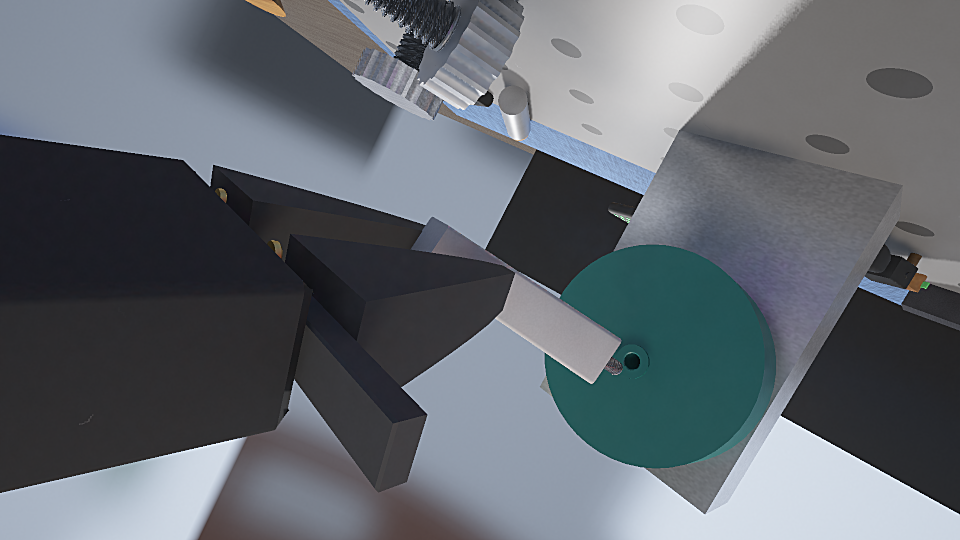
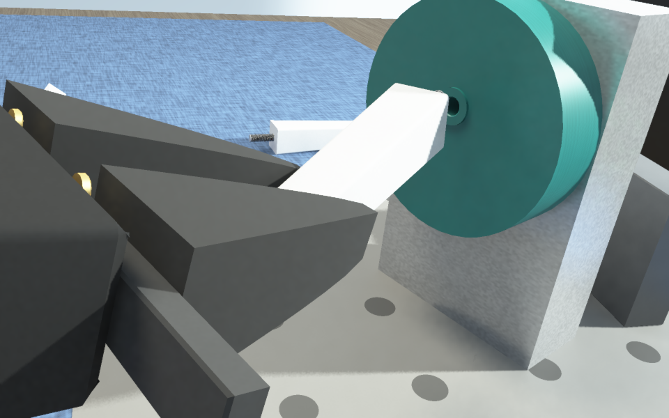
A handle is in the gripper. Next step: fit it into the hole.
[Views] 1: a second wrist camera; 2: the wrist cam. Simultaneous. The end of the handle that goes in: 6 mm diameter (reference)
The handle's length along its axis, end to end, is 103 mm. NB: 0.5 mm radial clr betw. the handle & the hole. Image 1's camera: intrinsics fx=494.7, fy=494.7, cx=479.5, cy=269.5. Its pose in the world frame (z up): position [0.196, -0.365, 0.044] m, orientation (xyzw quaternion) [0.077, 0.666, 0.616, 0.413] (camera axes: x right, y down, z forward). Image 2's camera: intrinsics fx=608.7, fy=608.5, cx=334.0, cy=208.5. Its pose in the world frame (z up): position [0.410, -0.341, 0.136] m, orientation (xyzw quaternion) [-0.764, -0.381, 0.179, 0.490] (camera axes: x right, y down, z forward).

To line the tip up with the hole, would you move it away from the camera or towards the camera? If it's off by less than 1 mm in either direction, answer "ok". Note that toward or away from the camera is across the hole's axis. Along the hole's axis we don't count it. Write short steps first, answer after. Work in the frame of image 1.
Image 1: tip at (616, 368), hole at (631, 361)
Image 2: tip at (439, 97), hole at (451, 106)
Let g be the gap along the axis, d the offset away from image 1's camera, and s the offset downward in image 1
s ≈ 4.3 mm
In image 1 it looks 5.1 mm out along the axis: 0.37 g + 0.93 d - 0.02 s = 5.1
In image 2 it looks 3.7 mm out along the axis: 0.64 g - 0.77 d - 0.08 s = 3.7
Solving: g = 8.8 mm, d = 2.1 mm
Answer: towards
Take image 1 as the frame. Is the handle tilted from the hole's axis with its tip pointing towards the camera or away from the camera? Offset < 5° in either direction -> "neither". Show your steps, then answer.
Tip at (616, 368)
50 mm back along its center line: (538, 315)
If it were straight, that would be at (556, 356)
The difference has a component of 31.2 px away from the camera
At about 2.49 px/mm, that's 31.2 / 2.49 = 12.5 mm
Its tail end leans asin(12.5 / 50) = 14° that way, so its tip points towards the camera
Answer: towards
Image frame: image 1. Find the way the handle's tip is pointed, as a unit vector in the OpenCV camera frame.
[0.71, 0.48, 0.51]
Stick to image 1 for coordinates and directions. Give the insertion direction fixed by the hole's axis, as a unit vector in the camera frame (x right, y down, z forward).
[0.61, 0.23, 0.76]
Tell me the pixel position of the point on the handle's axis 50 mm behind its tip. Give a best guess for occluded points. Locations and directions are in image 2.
(375, 155)
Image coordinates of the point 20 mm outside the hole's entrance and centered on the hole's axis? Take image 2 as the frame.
(415, 113)
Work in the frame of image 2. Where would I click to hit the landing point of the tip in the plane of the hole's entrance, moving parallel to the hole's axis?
(454, 94)
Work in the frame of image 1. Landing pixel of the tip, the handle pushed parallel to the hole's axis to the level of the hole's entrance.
(625, 370)
